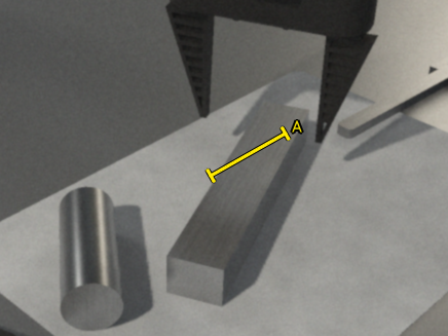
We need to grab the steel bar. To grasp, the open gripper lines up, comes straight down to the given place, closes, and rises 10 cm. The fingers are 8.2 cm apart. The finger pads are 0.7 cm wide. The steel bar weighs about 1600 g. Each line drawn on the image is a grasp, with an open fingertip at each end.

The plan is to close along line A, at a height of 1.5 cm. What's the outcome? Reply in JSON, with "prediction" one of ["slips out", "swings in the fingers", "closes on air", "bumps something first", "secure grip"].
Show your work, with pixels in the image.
Open fingertips: [210, 175] and [285, 133]
Way in: a finger hits the steel bar at [290, 119].
Answer: {"prediction": "bumps something first"}
